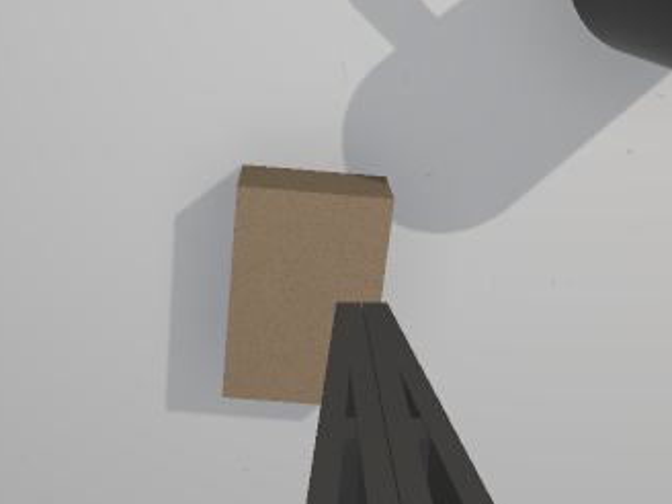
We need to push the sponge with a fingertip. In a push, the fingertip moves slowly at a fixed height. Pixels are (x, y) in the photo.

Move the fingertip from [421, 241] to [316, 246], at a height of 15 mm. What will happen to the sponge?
It slides, and turns counterclockwise by about 20° (seen from above).

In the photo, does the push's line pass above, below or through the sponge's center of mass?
Above it

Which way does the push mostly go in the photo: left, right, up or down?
left
